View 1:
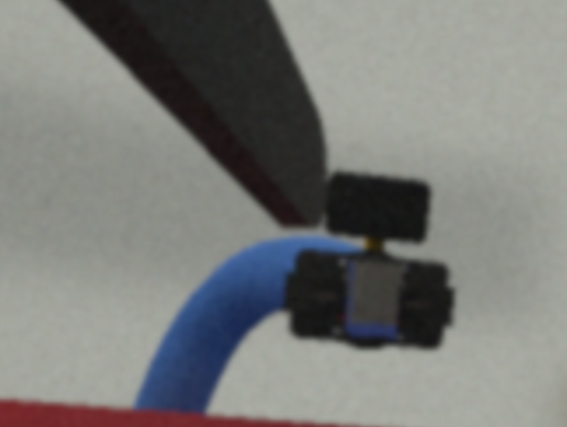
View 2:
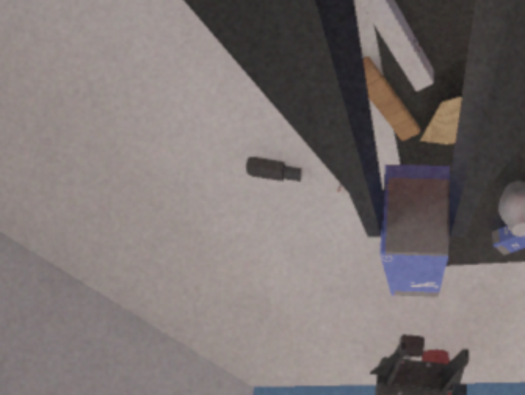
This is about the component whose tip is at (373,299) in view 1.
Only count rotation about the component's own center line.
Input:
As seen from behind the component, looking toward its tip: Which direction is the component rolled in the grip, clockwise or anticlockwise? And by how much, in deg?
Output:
2° clockwise
